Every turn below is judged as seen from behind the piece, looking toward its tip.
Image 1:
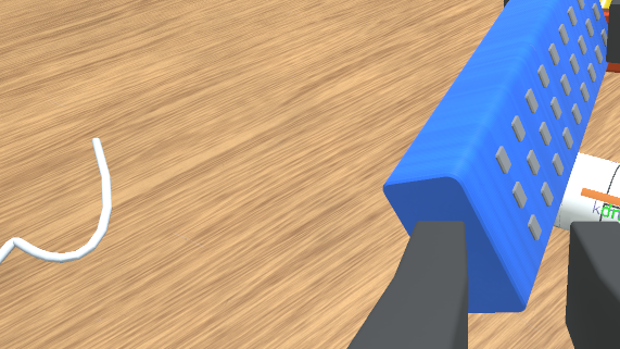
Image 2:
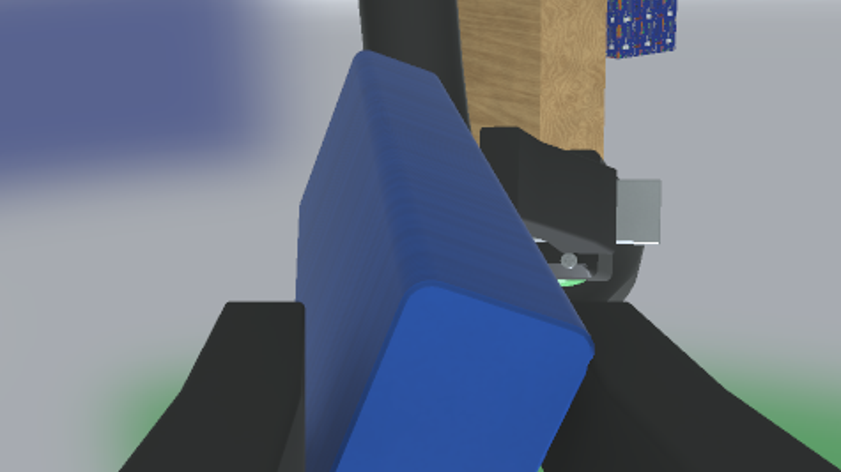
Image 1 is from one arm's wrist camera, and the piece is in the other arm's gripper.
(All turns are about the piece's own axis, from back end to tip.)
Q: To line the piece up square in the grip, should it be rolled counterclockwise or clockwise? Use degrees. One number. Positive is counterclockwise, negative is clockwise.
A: 19.5
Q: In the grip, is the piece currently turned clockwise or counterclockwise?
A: clockwise
